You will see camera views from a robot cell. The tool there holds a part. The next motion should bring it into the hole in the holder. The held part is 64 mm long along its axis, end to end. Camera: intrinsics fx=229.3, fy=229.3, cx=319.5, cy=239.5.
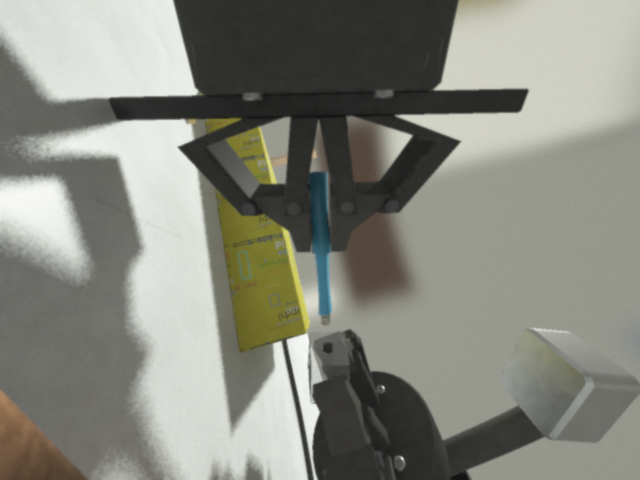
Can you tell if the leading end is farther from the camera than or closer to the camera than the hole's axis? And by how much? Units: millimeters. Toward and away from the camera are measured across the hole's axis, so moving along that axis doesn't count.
farther, 3.1 mm

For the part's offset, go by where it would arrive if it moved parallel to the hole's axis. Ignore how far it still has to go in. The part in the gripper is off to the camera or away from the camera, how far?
Away from the camera, 3.1 mm.

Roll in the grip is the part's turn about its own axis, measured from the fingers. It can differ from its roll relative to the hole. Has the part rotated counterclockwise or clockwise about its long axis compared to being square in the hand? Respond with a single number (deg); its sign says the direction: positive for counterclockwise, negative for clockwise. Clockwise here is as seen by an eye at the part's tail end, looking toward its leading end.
-13

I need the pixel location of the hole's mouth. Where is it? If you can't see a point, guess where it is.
(327, 347)

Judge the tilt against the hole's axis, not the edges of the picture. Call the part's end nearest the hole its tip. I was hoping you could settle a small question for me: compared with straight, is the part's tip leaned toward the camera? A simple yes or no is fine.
Yes

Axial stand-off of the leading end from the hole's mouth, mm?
10.9 mm

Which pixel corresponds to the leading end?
(326, 322)

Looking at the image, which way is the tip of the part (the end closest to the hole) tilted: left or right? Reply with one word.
right

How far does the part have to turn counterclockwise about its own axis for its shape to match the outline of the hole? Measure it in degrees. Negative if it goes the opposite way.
+13
